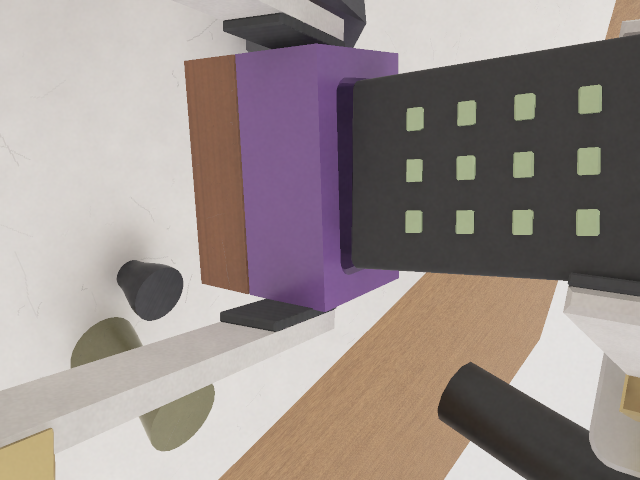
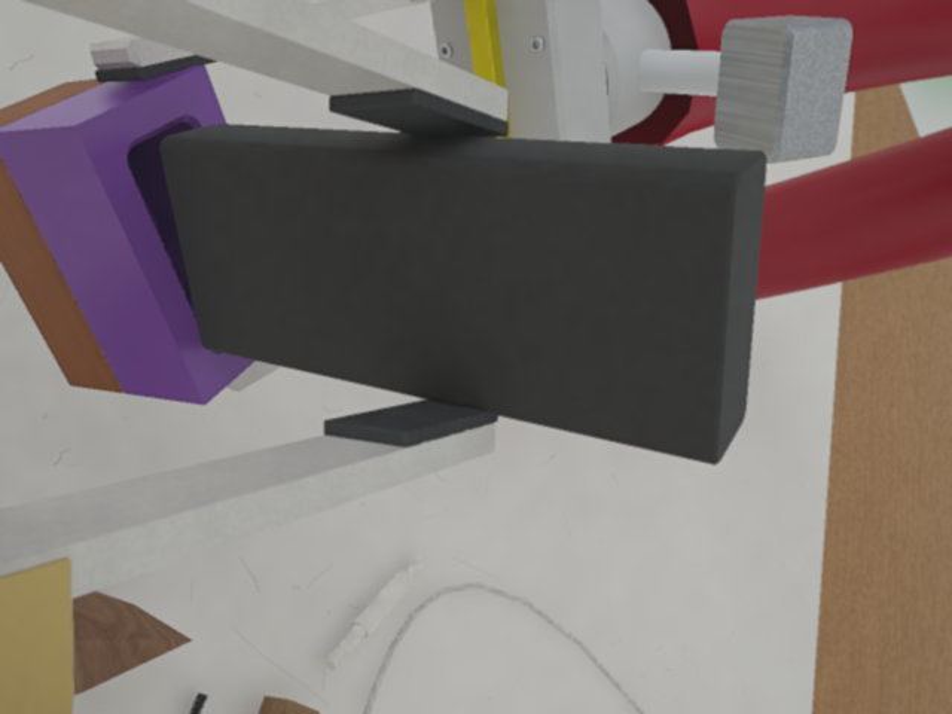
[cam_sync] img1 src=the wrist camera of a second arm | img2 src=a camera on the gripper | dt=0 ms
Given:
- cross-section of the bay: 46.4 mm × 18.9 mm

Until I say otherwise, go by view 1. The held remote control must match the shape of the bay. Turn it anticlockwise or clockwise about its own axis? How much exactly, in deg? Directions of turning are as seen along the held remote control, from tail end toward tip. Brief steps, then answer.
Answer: Across its tip, its midline runs from (369, 264) to (371, 88)
Matched to the bay, that would run from (377, 262) to (363, 86)
So it's rolled about 10° clockwise
Answer: 10° anticlockwise

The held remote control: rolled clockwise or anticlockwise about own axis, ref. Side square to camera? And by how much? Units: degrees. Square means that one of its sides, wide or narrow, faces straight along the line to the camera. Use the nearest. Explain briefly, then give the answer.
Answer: Across its tip, its midline runs from (369, 264) to (371, 88)
Square to the camera, that would run from (374, 263) to (367, 87)
So it's rolled about 5° clockwise
Answer: 5° clockwise

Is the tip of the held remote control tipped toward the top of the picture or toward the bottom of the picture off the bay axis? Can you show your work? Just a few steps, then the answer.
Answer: Tip at (370, 176)
50 mm back along its center line: (582, 166)
If it were straight, that would be at (579, 186)
The difference has a component of 20.5 px toward the top of the picture
At about 5.0 px/mm, that's 20.5 / 5.0 = 4.1 mm
Its tail end leans asin(4.1 / 50) = 5° that way, so its tip points toward the bottom of the picture
Answer: down

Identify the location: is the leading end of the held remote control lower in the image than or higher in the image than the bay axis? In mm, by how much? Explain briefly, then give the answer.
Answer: Tip at (370, 176), bay at (363, 176)
Gap along the axis ≈ 2.2 mm
Pushed straight in, it lands at (363, 176)
Its miss has a component of 0.2 px toward the top of the picture
Scale that way ≈ 3.93 px/mm
Offset = 0.2 / 3.93 = 0.1 mm
Answer: 0.1 mm higher

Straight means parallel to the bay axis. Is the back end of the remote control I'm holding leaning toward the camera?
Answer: No.

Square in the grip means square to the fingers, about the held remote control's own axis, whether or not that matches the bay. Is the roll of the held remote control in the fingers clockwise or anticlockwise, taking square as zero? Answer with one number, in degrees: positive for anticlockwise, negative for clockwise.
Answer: 20

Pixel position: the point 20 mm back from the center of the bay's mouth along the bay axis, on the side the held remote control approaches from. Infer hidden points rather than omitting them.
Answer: (434, 180)

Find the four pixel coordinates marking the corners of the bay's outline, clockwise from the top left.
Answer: (339, 82), (382, 84), (383, 256), (343, 272)

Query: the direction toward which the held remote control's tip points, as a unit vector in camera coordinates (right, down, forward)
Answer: [-0.81, -0.02, 0.59]

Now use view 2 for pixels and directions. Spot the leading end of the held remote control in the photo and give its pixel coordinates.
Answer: (213, 239)

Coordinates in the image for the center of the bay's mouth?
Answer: (205, 238)

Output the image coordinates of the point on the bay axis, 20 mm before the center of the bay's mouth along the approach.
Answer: (276, 239)

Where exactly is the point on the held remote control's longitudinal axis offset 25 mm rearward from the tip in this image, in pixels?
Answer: (303, 251)

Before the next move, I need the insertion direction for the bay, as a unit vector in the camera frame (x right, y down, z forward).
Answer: [-0.87, -0.08, 0.48]

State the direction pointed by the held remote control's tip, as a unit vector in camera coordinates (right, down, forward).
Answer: [-0.86, -0.17, 0.48]

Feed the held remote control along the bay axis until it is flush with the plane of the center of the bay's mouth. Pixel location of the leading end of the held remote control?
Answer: (205, 238)
